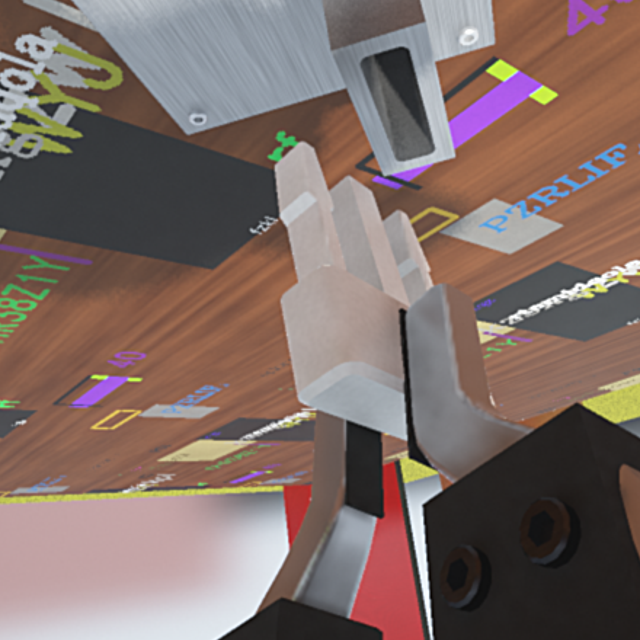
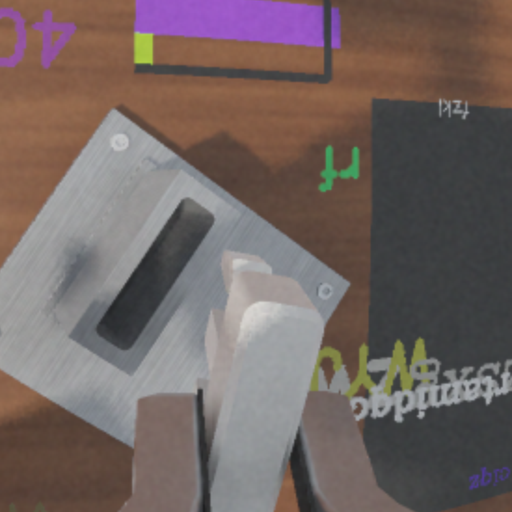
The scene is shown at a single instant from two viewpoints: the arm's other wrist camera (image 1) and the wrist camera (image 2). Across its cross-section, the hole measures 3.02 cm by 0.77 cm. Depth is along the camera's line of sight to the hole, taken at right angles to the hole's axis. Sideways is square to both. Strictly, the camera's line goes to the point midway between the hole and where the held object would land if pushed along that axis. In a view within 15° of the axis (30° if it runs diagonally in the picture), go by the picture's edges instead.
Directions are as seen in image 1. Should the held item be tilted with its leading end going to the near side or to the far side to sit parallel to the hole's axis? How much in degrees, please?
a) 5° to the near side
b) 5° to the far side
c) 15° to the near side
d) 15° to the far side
c

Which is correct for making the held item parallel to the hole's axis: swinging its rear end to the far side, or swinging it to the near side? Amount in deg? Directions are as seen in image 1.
15° to the far side

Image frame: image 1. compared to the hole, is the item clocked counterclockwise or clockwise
counterclockwise

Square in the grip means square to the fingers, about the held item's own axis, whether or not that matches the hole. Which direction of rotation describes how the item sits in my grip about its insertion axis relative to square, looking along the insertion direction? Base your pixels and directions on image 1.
Clockwise

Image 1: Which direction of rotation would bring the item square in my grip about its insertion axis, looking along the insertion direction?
Counterclockwise

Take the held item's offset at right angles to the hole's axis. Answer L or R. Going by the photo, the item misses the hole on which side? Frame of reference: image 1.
L

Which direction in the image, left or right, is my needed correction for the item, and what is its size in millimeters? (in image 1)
Right, 12 mm
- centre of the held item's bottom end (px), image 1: (345, 193)
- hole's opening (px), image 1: (401, 111)
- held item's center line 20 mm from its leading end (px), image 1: (373, 287)
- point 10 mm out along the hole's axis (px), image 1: (412, 160)
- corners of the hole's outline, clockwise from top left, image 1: (357, 59), (407, 43), (436, 152), (396, 163)
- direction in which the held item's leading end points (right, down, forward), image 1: [-0.21, -0.75, 0.63]
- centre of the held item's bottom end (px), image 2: (225, 326)
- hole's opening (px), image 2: (156, 274)
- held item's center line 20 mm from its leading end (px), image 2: (237, 371)
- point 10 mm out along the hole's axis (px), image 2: (170, 281)
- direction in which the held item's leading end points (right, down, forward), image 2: [-0.05, -0.11, 0.99]
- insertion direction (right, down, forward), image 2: [-0.30, 0.01, 0.95]
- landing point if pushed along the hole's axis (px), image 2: (202, 312)
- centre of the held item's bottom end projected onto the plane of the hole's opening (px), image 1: (334, 126)

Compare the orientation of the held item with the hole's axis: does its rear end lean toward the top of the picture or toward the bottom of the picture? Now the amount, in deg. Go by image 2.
13° down

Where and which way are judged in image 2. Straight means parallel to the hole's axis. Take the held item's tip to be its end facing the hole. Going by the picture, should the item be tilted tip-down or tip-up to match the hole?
tip-down
